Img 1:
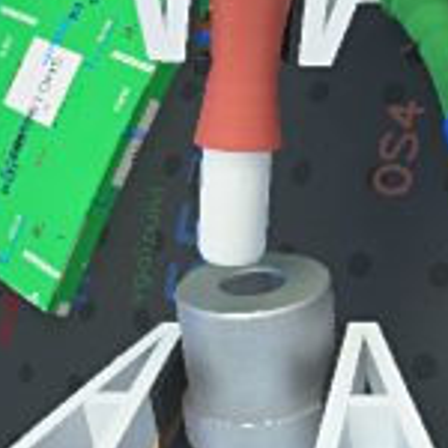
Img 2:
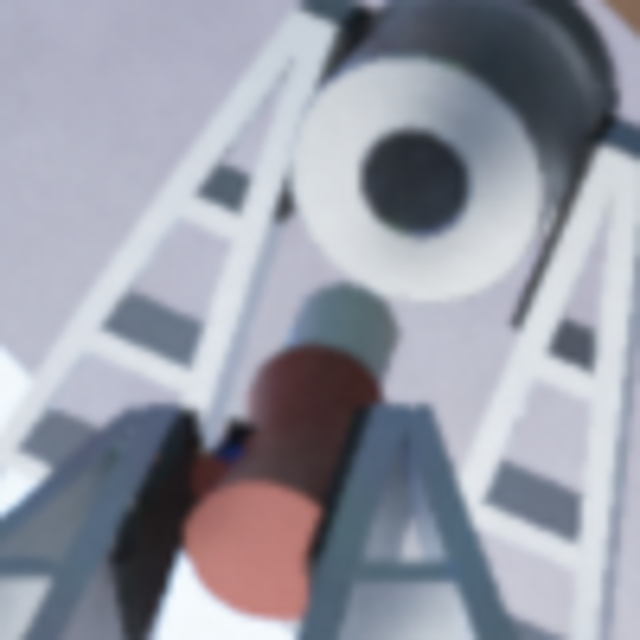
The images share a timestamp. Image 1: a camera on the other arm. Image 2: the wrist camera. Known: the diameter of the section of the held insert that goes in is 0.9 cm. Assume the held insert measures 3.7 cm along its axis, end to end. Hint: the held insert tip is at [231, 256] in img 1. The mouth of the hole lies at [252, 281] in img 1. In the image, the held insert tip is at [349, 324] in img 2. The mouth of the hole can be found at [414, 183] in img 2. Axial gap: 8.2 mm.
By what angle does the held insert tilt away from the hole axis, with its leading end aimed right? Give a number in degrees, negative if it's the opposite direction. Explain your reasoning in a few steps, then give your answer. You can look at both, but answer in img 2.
Leading end at [349, 324]
30 mm back along its center line: [282, 502]
If it were straight, that would be at [224, 504]
The difference has a component of 56.4 px right
At about 12.68 px/mm, that's 56.4 / 12.68 = 4.4 mm
Its rear end leans asin(4.4 / 30) = 8° that way, so its leading end points left
So: -8
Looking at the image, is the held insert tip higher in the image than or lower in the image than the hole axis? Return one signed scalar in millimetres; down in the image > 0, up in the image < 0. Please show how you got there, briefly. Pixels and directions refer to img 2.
Leading end at [349, 324], hole at [414, 183]
Gap along the axis ≈ 8.2 mm
Pushed straight in, it lands at [378, 283]
Its miss has a component of 102.1 px down in the image
Scale that way ≈ 10.61 px/mm
Offset = 102.1 / 10.61 = 9.6 mm
So: 9.6
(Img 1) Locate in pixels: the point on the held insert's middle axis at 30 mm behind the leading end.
[247, 29]
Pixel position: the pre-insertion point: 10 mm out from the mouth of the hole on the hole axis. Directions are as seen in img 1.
[246, 216]
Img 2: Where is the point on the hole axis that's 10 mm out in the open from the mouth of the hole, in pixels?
[379, 228]
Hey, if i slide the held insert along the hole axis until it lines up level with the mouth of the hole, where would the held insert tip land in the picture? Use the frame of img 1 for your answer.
[237, 312]
